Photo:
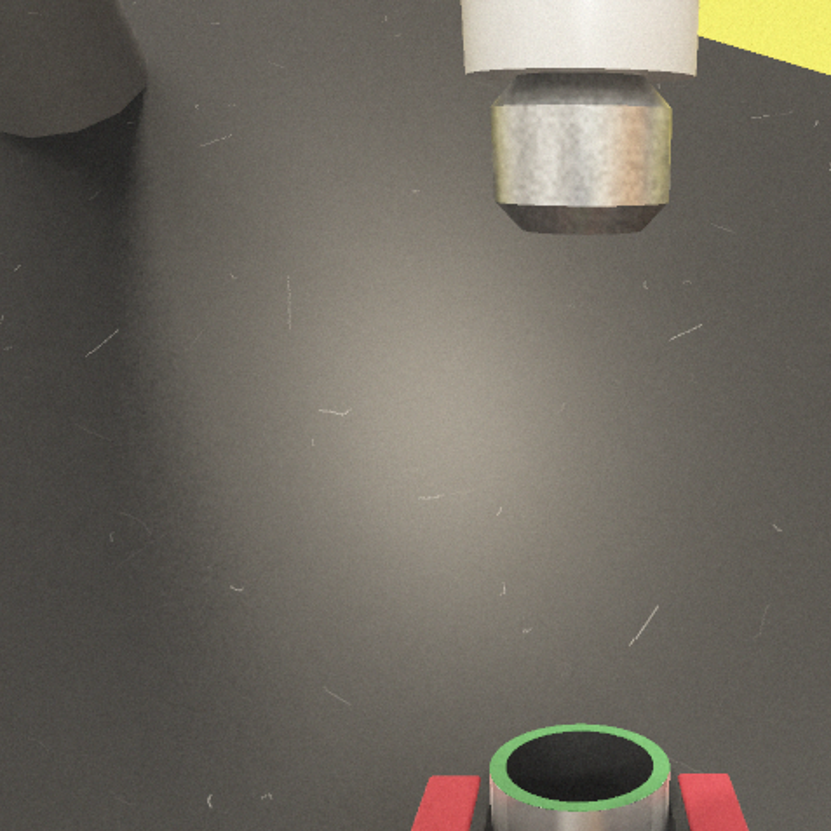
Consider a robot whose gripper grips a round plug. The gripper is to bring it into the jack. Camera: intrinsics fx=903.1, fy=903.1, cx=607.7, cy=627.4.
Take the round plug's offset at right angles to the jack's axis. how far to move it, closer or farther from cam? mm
closer, 3 mm

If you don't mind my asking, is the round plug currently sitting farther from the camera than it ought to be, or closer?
farther

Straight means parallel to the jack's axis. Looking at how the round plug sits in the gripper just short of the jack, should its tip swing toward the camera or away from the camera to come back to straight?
Its tip should swing 8° toward the camera.
